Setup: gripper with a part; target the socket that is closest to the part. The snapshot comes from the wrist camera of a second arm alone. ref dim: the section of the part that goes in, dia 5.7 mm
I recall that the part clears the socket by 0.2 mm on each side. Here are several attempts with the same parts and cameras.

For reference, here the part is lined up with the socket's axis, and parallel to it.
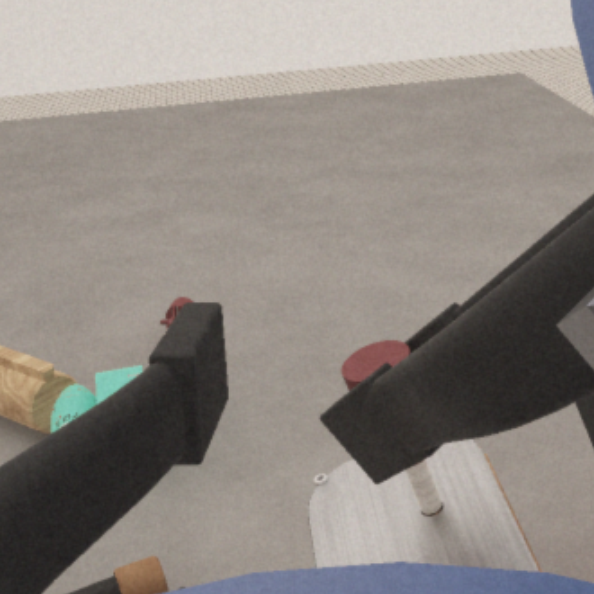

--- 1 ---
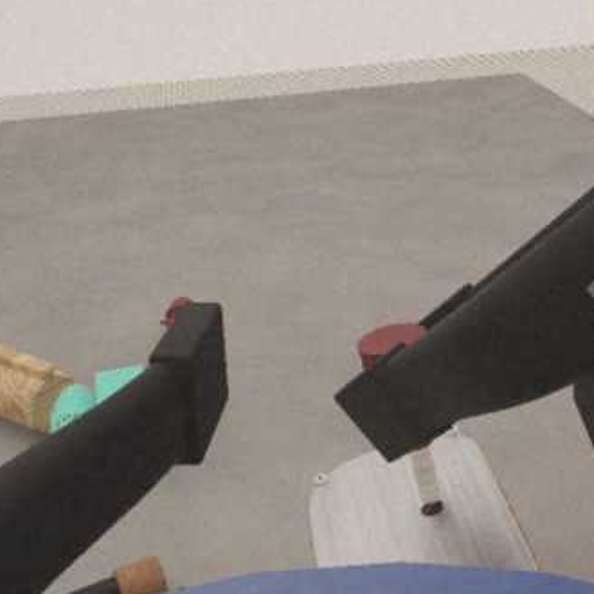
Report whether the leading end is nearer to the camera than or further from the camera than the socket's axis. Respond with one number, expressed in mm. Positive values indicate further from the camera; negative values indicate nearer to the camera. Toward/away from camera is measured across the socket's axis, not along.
2

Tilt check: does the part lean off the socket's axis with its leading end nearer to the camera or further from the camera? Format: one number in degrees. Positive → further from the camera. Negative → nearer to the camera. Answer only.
-4.3

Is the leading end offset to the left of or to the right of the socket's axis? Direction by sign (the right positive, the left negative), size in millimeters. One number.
1

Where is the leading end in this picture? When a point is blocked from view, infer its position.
(430, 496)

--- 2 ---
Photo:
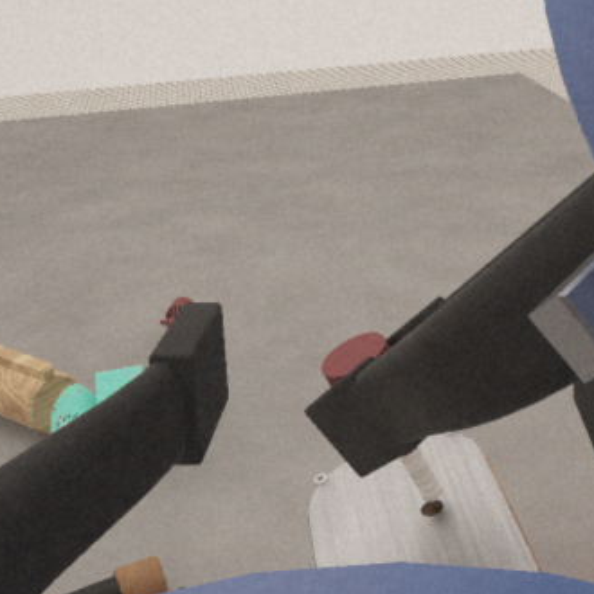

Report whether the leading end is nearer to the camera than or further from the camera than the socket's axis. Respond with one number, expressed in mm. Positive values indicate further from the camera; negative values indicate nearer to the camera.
1

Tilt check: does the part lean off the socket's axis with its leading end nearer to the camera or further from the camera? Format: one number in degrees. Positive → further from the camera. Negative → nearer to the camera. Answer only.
-1.8

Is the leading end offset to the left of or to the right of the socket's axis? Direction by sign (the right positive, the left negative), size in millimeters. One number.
1

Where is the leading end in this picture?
(432, 493)

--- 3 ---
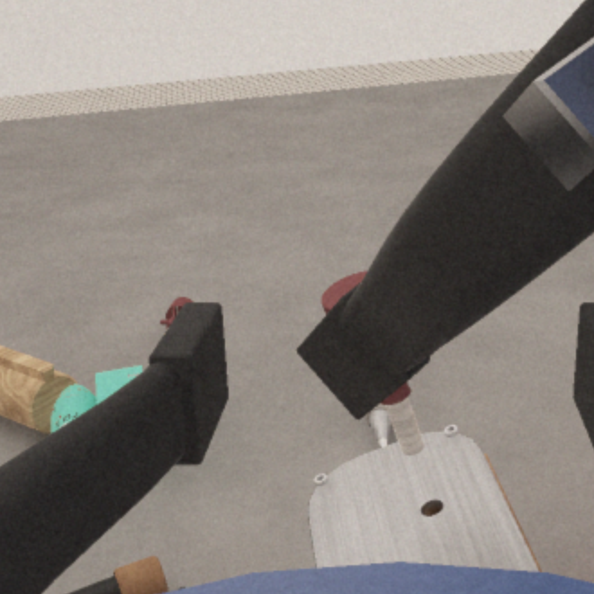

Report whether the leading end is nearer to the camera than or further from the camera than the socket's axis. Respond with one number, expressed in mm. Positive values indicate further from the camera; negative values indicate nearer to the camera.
-1

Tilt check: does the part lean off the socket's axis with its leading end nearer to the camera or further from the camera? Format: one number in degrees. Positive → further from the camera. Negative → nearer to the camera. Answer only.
1.4

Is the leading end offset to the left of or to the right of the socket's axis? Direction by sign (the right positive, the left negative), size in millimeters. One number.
1

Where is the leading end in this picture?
(413, 448)

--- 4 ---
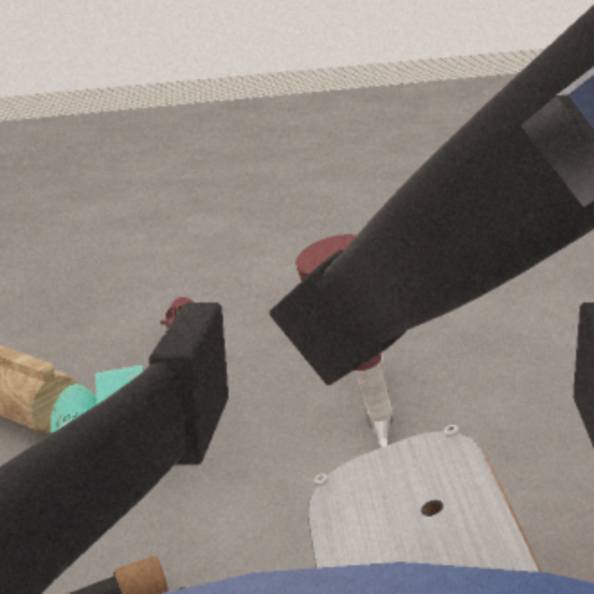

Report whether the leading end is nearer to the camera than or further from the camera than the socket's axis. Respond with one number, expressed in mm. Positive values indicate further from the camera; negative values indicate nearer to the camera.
4

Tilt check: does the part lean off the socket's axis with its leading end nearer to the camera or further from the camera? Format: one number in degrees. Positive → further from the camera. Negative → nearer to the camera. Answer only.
5.4

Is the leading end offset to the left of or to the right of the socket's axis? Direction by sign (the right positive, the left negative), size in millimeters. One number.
-3

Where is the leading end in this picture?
(381, 414)

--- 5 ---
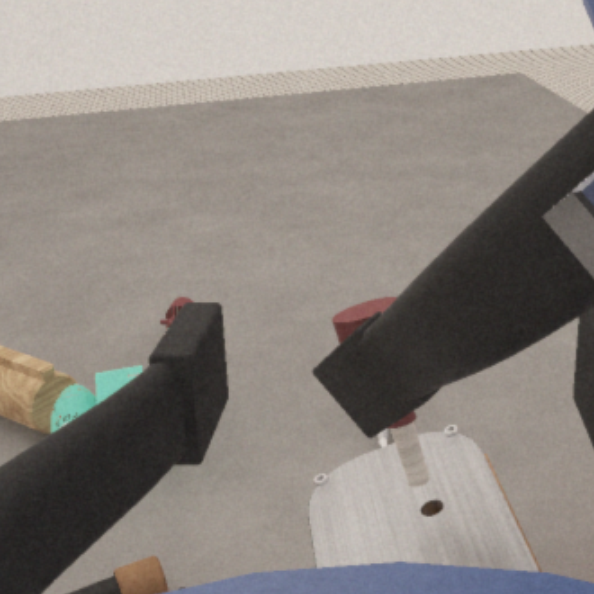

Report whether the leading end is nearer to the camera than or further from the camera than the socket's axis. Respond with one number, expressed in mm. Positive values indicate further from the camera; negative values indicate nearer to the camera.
-3

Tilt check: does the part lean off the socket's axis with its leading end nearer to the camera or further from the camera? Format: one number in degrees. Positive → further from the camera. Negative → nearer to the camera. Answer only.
-13.0

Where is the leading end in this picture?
(419, 481)

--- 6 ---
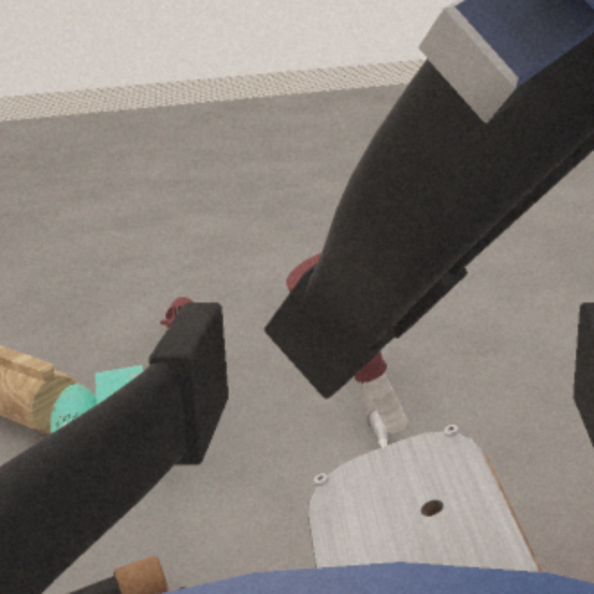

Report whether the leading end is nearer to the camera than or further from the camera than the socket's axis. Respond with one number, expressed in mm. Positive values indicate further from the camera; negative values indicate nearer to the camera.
1

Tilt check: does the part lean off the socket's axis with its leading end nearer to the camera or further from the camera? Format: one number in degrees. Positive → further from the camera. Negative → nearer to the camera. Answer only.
0.8

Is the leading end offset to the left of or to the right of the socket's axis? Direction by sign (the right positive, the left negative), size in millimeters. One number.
-1

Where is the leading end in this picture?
(396, 425)

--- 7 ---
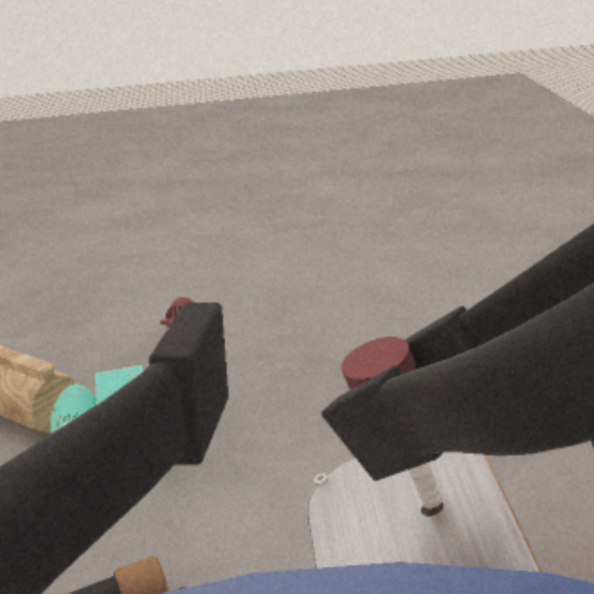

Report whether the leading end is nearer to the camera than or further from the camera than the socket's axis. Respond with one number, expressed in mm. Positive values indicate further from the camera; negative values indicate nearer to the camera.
2

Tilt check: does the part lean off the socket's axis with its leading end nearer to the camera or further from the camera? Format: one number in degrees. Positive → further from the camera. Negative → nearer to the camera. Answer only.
0.7

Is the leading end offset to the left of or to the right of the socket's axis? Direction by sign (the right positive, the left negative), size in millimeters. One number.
1

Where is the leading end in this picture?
(432, 500)
